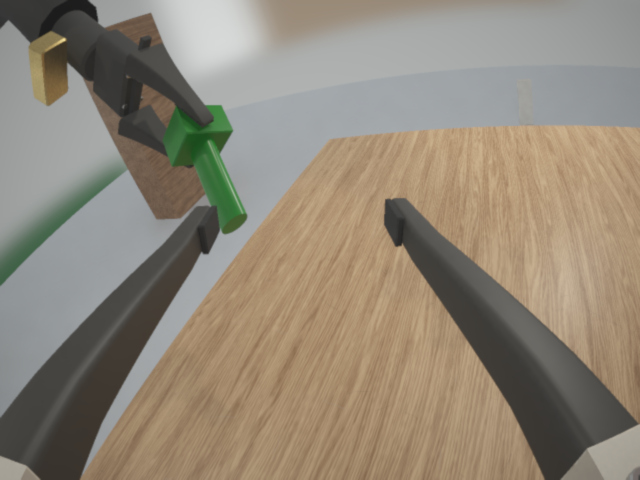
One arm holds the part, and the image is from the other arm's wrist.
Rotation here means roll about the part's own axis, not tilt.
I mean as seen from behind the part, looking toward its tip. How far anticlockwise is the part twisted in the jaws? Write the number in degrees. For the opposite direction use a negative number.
5.6
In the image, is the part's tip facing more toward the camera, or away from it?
Toward
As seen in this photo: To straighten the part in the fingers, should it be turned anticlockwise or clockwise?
Anticlockwise
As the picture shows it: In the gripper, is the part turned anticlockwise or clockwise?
Clockwise
